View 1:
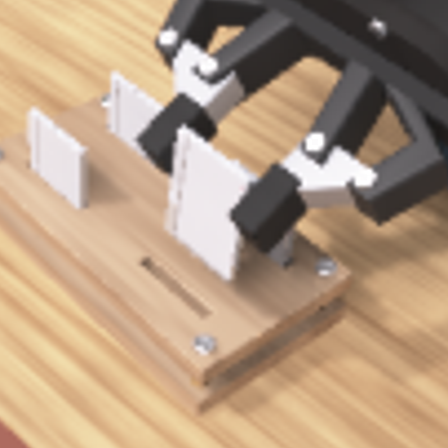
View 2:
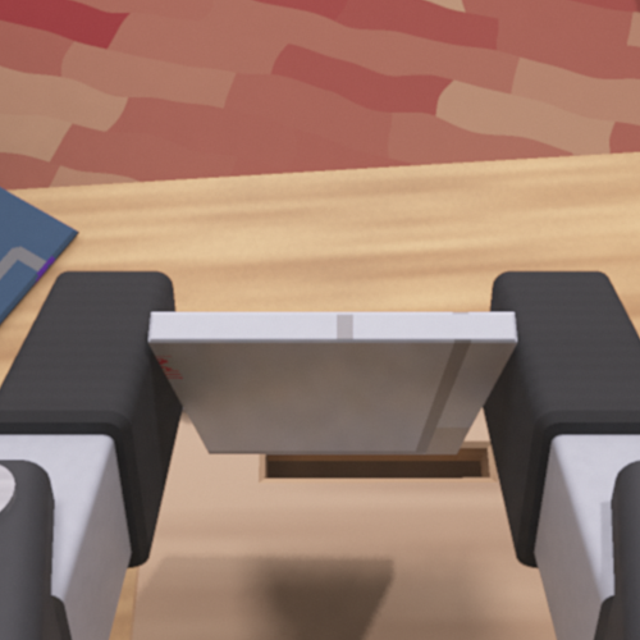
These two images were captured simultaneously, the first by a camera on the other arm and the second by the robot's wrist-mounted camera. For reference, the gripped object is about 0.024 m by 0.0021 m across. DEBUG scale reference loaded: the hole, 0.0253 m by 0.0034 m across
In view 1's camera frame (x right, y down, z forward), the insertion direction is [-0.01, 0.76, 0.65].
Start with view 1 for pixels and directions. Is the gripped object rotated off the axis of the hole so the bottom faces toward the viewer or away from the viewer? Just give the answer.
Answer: Toward
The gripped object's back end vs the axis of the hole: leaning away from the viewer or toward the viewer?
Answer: Away
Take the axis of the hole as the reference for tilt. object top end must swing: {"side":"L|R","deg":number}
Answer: {"side":"L","deg":3}
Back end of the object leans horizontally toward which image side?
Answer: Right
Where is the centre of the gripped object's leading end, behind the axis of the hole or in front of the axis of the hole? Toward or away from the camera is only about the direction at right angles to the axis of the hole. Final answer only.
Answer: In front
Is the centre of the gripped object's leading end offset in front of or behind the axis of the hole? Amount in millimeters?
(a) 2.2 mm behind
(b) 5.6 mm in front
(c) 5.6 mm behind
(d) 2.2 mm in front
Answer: d
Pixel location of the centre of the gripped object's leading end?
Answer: (198,254)
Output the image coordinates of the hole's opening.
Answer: (175,285)
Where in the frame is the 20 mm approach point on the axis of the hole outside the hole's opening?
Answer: (180,228)
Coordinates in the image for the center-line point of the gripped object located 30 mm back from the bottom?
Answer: (214,159)
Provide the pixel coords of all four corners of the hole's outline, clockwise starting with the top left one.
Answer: (139,260), (149,255), (213,310), (203,316)
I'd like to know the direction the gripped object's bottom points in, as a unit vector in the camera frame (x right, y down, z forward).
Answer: [-0.06, 0.78, 0.63]
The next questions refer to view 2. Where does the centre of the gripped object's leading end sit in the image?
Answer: (332,443)
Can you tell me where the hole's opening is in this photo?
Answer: (377,461)
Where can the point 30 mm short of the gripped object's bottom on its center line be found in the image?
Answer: (332,336)
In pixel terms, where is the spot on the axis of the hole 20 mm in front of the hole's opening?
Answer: (389,402)
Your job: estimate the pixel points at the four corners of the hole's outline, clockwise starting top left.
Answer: (265,446), (488,446), (491,476), (264,477)
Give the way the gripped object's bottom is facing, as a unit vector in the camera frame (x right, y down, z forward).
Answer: [0.00, 0.45, 0.89]
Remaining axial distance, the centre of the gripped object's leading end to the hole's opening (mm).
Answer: 13.9 mm
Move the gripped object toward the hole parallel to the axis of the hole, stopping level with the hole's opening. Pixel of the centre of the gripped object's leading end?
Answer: (331,480)
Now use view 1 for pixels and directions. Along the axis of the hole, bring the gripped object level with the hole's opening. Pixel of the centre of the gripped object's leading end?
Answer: (194,293)
